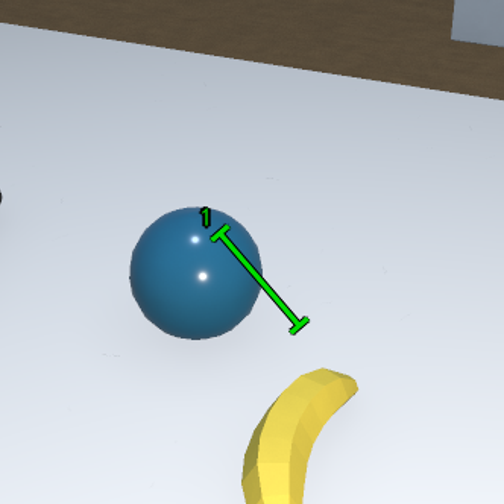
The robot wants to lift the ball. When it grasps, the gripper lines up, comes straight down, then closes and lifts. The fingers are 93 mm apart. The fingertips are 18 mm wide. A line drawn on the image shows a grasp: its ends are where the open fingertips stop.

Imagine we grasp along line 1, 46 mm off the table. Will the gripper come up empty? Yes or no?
Yes
